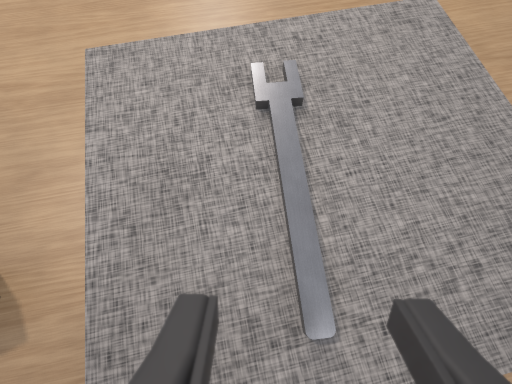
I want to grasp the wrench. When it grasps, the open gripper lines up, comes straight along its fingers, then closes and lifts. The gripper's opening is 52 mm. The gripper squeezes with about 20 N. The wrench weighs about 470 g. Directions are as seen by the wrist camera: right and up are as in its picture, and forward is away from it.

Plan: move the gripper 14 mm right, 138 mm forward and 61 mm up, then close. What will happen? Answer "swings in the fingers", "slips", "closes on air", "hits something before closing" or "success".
success

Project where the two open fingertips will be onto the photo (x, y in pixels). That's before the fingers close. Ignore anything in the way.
[259, 161] and [323, 162]

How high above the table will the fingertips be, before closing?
10 mm

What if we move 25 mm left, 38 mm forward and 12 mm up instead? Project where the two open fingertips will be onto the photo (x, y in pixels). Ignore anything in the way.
[173, 245] and [290, 248]

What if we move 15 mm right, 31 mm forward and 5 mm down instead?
[265, 289] and [389, 291]

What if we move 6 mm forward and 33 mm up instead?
[221, 200] and [380, 203]
